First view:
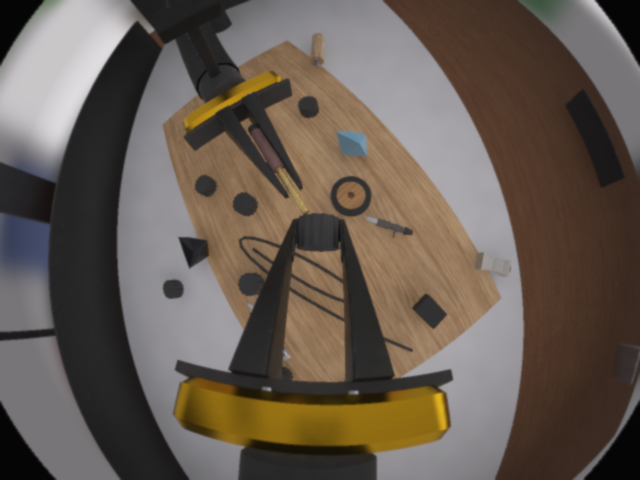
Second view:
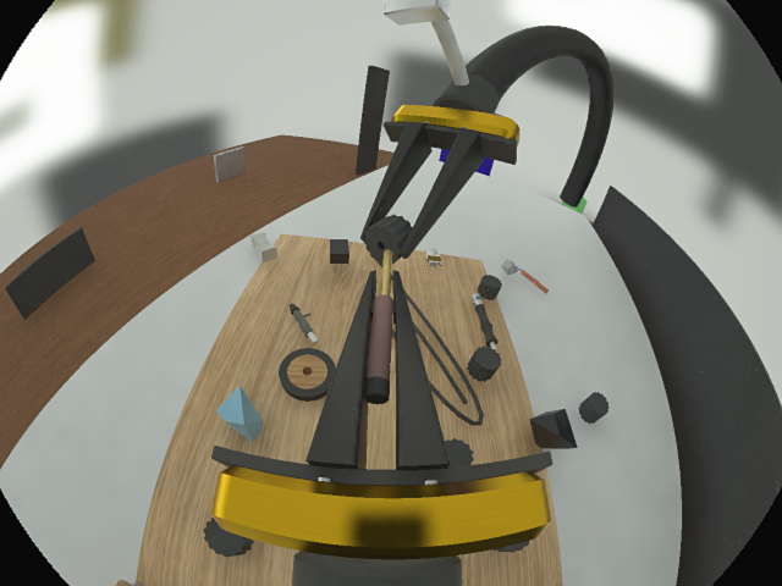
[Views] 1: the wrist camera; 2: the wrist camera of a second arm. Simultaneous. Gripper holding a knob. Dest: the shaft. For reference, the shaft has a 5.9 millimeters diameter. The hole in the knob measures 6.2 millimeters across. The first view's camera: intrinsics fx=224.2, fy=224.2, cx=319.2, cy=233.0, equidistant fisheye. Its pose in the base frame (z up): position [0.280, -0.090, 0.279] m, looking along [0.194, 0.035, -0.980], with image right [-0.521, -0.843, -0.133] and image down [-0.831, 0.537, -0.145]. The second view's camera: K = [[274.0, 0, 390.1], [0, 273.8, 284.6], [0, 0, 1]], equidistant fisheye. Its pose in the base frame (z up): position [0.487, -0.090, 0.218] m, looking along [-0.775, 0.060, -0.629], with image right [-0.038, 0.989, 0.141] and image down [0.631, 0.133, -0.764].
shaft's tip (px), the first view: [305, 213]
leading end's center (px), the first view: [318, 219]
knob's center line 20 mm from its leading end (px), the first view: [318, 245]
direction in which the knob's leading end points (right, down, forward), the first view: [0.02, -0.98, 0.21]
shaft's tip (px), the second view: [388, 253]
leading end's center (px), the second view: [380, 245]
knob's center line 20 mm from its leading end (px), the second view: [396, 234]
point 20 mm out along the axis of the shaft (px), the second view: [389, 237]
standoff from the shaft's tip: 9.2 mm
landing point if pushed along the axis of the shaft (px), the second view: [379, 253]
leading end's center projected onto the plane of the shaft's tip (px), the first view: [312, 209]
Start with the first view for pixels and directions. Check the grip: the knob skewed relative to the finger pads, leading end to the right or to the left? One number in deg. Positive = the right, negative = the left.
0
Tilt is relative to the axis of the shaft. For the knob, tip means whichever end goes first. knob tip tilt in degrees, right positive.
32
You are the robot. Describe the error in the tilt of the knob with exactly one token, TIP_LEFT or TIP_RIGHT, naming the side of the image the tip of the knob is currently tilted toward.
TIP_RIGHT
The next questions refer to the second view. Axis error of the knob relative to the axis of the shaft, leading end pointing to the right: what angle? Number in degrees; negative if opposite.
-32
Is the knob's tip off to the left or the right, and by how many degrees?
The left, 32°
